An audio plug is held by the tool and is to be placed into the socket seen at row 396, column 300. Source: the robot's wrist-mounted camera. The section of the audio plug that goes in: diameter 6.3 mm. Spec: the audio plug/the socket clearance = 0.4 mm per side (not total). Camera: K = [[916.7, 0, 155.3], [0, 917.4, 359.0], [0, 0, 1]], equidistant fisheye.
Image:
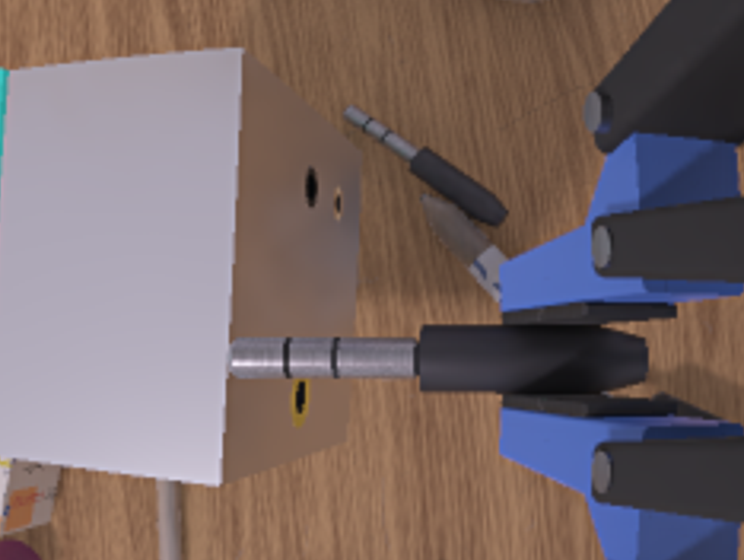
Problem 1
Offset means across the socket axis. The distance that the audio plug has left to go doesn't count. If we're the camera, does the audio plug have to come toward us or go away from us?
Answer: away from us

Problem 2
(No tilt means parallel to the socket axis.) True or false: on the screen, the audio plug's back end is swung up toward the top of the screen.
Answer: True

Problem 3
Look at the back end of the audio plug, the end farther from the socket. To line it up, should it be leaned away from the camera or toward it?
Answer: Toward it

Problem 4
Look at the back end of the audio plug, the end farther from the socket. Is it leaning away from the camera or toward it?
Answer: Away

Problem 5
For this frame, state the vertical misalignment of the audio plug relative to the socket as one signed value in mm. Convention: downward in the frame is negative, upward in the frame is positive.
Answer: +6.0 mm
